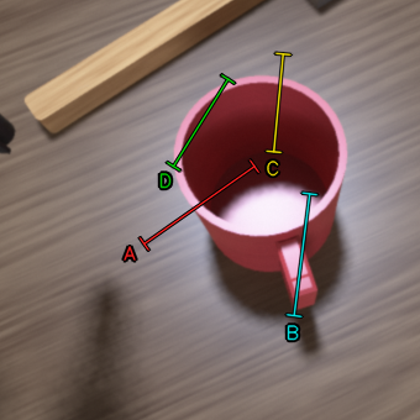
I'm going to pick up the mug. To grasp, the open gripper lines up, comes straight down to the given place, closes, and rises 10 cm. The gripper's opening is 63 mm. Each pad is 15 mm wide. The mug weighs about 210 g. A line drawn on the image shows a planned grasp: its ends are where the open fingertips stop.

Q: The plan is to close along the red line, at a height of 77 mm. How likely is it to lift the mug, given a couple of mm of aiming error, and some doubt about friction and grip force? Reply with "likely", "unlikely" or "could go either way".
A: likely
